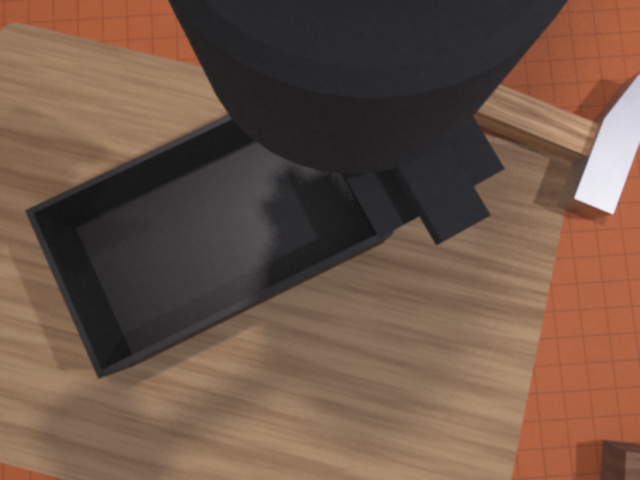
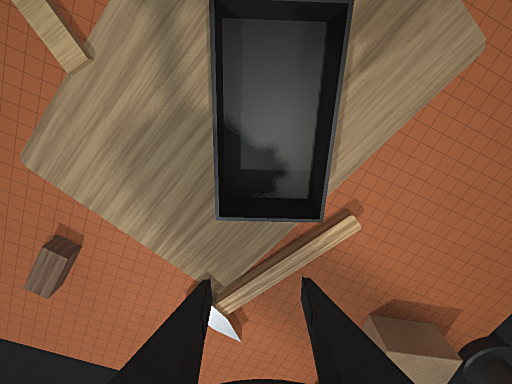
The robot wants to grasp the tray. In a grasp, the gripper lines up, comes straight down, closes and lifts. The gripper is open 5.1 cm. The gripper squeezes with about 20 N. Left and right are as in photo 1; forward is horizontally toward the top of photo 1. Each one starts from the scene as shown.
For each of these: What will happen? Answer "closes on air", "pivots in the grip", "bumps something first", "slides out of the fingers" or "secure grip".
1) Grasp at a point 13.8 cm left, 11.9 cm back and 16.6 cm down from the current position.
bumps something first
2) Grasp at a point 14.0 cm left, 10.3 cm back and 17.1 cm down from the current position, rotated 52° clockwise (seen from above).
secure grip
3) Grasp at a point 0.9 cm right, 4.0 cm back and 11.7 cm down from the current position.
closes on air
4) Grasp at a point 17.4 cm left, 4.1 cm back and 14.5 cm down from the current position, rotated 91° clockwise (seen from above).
secure grip
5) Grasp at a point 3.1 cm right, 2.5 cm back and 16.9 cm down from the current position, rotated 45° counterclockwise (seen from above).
secure grip
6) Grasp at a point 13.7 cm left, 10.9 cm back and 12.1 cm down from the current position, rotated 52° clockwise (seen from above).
closes on air
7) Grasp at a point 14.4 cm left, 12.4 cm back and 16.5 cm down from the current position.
bumps something first
